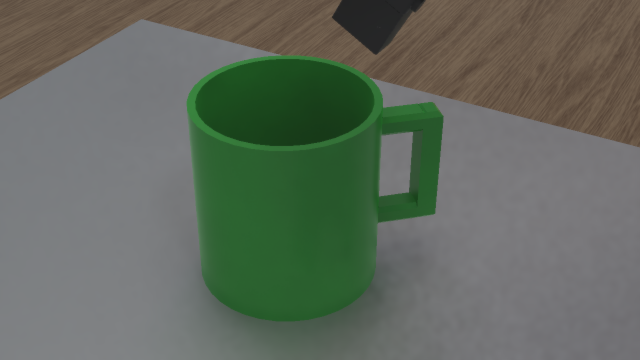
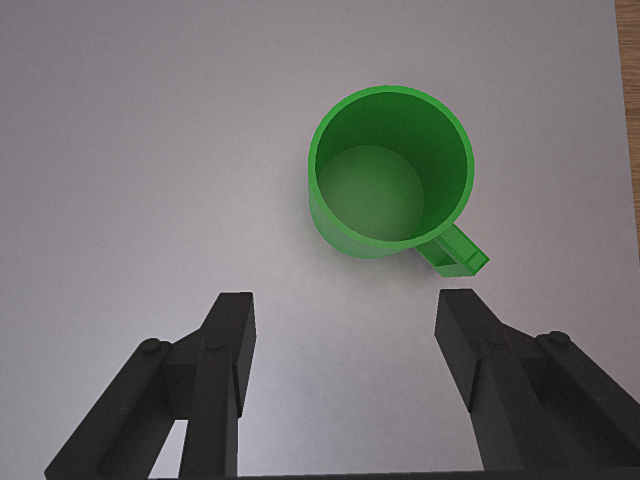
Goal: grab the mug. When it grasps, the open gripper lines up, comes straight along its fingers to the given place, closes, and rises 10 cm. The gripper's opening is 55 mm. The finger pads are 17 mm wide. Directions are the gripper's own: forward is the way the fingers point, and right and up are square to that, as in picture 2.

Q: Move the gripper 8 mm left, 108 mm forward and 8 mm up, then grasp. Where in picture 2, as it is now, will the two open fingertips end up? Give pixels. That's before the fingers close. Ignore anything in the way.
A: [261, 184] and [366, 183]

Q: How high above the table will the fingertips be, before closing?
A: 66 mm

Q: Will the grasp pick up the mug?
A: Yes.

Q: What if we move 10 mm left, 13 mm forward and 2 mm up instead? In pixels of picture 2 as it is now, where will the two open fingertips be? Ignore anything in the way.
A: [229, 290] and [397, 287]

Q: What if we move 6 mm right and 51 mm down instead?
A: [281, 438] and [438, 434]
